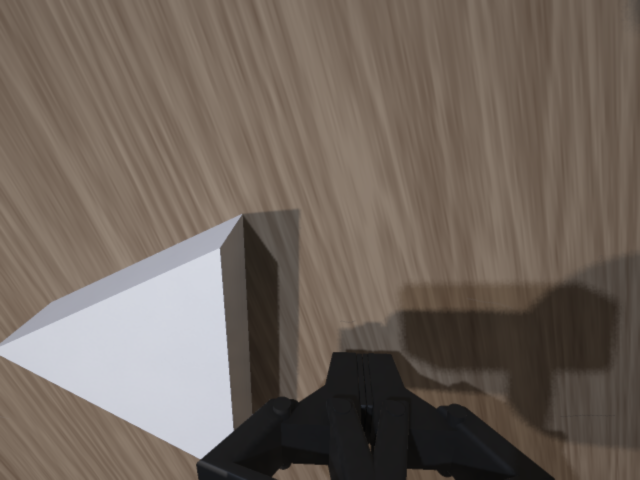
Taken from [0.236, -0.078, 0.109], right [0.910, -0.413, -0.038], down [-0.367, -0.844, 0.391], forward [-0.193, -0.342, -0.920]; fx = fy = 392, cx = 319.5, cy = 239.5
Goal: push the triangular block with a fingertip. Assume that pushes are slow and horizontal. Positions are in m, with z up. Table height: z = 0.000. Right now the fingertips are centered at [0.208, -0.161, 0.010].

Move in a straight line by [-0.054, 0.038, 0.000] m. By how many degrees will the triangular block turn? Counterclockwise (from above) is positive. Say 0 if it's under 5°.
0
